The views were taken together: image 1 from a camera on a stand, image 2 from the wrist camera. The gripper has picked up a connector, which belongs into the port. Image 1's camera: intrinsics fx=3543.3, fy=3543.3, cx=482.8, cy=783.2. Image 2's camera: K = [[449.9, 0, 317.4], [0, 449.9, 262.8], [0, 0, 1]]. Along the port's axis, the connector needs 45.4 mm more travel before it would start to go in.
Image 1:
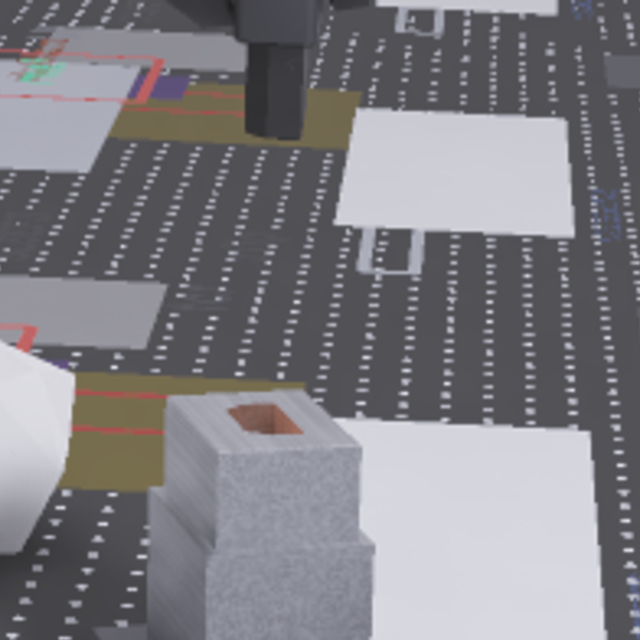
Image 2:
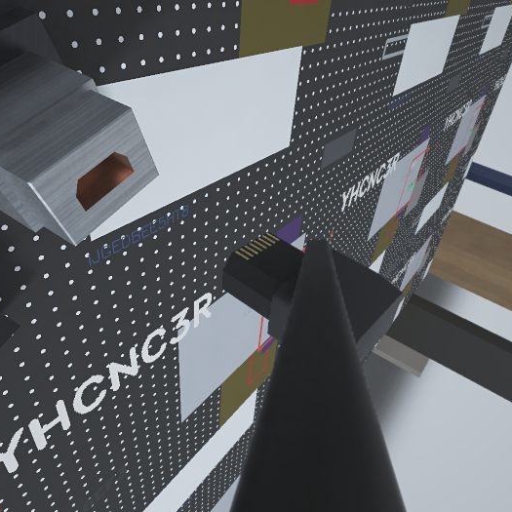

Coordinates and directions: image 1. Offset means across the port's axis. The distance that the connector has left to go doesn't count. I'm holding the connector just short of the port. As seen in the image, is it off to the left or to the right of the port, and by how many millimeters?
To the right, 1 mm
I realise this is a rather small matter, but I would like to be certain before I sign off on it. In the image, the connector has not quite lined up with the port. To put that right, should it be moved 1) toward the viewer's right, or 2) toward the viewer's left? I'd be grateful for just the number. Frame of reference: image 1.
2
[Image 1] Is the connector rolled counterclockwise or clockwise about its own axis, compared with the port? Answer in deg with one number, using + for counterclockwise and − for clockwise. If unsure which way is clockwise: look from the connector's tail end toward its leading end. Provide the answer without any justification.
-20
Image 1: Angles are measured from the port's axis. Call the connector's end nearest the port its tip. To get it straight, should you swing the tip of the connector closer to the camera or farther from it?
closer
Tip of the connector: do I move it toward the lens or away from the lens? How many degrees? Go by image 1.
Toward the lens, 4°
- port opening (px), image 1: (262, 419)
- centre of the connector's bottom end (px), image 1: (275, 124)
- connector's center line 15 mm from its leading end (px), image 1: (278, 24)
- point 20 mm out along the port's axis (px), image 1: (265, 292)
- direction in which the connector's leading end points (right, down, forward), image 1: [-0.06, 0.89, 0.44]
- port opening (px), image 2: (103, 178)
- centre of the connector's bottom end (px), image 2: (248, 256)
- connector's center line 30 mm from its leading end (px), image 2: (363, 327)
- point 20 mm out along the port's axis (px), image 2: (162, 209)
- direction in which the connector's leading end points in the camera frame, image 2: [-0.80, -0.47, 0.37]
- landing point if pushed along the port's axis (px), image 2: (105, 180)
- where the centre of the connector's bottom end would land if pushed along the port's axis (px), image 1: (266, 418)
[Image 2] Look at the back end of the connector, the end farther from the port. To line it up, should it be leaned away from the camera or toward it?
Away
